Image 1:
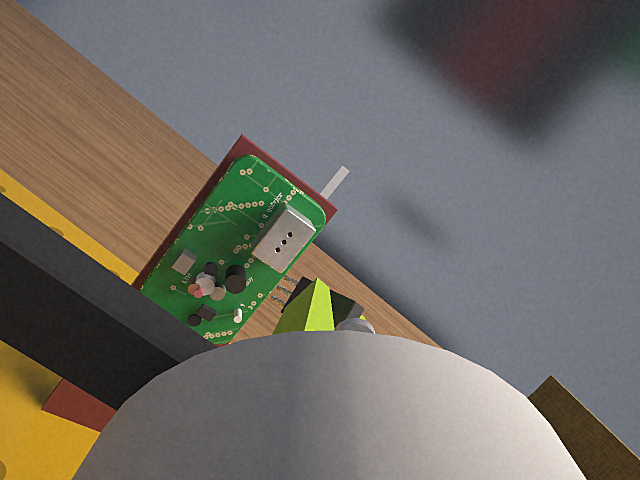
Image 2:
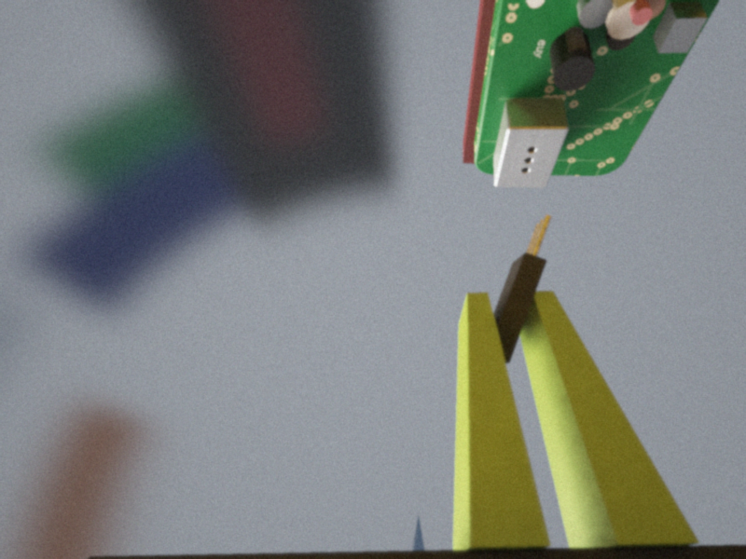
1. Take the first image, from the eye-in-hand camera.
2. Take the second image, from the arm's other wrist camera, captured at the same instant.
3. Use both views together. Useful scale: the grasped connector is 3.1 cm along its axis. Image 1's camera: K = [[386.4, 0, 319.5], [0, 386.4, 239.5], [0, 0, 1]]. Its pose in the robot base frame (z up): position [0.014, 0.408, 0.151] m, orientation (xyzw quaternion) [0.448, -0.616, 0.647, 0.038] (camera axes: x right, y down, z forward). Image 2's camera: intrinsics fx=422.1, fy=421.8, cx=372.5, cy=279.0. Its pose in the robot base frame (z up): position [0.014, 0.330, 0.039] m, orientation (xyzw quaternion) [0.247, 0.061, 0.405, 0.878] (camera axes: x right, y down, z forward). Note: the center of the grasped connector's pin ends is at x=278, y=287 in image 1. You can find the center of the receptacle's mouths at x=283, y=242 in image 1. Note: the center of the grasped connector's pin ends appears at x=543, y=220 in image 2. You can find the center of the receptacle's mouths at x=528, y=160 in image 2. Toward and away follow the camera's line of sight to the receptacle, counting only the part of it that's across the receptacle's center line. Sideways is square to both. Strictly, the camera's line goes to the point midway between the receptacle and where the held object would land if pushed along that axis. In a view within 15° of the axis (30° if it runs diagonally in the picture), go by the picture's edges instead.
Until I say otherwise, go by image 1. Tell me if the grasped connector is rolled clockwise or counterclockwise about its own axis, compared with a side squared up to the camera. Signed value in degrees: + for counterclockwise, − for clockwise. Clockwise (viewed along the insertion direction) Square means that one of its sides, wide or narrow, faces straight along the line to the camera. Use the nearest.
-3
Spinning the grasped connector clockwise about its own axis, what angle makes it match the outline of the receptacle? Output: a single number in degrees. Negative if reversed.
-4
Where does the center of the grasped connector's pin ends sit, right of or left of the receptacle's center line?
Left
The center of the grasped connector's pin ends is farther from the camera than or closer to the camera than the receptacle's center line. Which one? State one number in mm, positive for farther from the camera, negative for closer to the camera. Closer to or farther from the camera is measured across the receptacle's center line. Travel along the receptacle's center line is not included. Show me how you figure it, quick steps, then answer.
Image 1: tip at x=278, y=287, receptacle at x=283, y=242
Image 2: tip at x=543, y=220, receptacle at x=528, y=160
Let g be the gap along the axis, d the offset away from image 1's camera, and s the offset to the right in image 1
s ≈ -5.0 mm
In image 1 it looks 12.3 mm out along the axis: 0.37 g + 0.93 d + 0.05 s = 12.3
In image 2 it looks 12.7 mm out along the axis: 0.73 g - 0.57 d + 0.38 s = 12.7
Solving: g = 23.3 mm, d = 4.2 mm
Final answer: 4.2
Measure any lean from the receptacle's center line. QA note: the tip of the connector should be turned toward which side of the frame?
Right
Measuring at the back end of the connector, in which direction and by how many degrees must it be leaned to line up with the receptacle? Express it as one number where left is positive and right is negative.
+28°
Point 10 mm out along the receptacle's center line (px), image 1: x=287, y=253
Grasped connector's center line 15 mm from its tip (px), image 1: x=308, y=304
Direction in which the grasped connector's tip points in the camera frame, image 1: [-0.62, -0.21, 0.76]
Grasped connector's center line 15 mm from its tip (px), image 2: x=519, y=286
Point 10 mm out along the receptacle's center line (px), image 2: x=531, y=191
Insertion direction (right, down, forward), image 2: [0.10, -0.87, 0.47]
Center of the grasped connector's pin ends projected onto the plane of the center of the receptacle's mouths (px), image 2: x=534, y=140
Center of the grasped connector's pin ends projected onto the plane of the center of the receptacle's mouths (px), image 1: x=272, y=256
